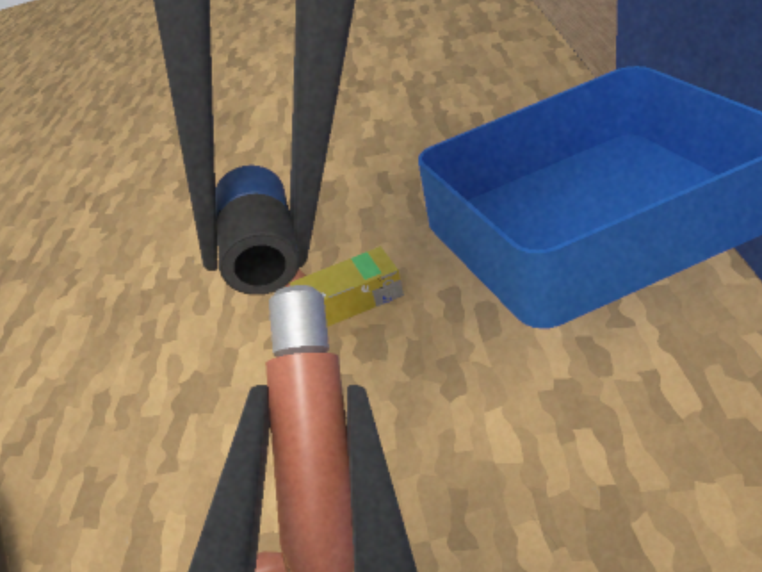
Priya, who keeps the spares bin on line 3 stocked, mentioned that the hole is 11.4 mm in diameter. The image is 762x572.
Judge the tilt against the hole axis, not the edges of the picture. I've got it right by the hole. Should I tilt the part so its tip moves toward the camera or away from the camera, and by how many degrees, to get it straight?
Tip away from the camera, 31°

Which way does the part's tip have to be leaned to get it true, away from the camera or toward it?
Away
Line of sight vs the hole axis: 40 deg
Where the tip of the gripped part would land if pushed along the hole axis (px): (288, 255)
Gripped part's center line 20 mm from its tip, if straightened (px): (310, 365)
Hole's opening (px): (259, 265)

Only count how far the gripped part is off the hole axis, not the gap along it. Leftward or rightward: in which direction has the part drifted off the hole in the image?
Rightward

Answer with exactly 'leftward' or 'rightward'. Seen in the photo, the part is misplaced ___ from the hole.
rightward
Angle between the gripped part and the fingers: 44 deg

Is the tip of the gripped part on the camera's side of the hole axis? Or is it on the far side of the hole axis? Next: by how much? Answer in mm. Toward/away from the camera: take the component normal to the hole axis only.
1.5 mm to the camera's side

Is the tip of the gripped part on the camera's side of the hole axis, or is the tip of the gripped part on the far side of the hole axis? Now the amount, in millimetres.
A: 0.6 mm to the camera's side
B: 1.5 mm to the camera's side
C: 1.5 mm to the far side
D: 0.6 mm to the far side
B
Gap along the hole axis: 11.5 mm
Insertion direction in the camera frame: [-0.12, -0.60, 0.79]

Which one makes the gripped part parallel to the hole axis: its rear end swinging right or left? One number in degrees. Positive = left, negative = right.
-5

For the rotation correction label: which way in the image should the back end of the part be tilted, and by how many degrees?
Right, 5°
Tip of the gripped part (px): (295, 291)
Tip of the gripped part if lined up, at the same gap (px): (265, 301)
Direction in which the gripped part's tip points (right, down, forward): [-0.09, -0.93, 0.35]
